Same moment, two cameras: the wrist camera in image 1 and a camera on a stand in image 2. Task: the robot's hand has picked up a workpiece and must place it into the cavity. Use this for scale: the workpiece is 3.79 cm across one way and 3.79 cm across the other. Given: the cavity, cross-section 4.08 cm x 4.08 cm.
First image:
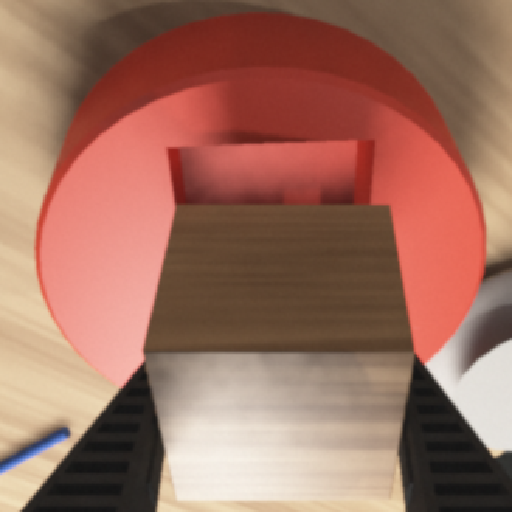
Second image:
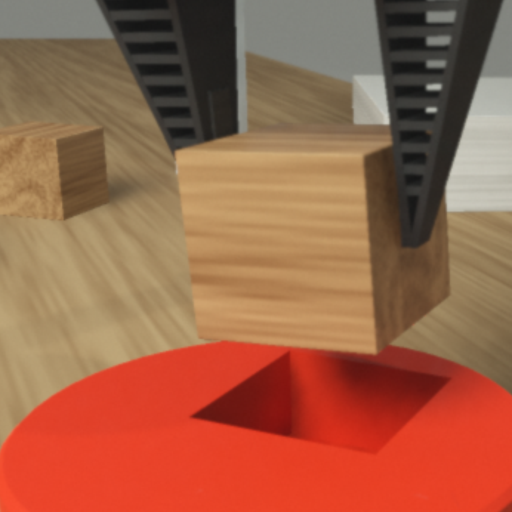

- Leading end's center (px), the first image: (284, 285)
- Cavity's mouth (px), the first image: (274, 229)
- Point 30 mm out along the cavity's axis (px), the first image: (282, 325)
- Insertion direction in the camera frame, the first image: [-0.07, -0.68, 0.73]
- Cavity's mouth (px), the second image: (327, 396)
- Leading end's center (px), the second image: (330, 316)
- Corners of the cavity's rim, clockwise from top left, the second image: (188, 417), (289, 350), (452, 377), (375, 454)
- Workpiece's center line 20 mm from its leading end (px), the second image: (323, 220)
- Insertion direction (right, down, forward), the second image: [-0.04, 0.95, 0.32]
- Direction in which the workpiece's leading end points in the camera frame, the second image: [0.03, 0.95, 0.31]
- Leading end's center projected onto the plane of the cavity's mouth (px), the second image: (331, 398)
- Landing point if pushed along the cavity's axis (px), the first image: (279, 231)
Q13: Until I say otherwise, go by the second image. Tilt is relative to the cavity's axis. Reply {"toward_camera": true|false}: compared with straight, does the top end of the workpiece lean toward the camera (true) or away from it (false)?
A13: {"toward_camera": false}
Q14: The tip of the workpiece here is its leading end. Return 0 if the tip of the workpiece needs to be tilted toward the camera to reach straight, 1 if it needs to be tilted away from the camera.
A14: 1
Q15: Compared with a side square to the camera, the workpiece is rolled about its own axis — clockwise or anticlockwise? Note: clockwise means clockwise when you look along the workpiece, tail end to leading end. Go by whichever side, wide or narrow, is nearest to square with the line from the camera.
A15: Clockwise
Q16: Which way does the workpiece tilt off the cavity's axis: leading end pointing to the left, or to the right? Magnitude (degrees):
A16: Right, 4 degrees
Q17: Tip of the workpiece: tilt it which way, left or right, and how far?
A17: 4° to the left
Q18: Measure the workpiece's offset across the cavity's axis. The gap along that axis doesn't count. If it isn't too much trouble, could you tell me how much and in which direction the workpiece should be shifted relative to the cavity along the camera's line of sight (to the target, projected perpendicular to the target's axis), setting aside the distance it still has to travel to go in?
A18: 1 mm away from the camera
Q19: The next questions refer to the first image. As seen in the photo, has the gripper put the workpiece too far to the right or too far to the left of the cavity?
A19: It has put it too far to the right.
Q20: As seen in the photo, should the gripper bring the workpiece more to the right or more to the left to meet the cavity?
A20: It should bring it more to the left.
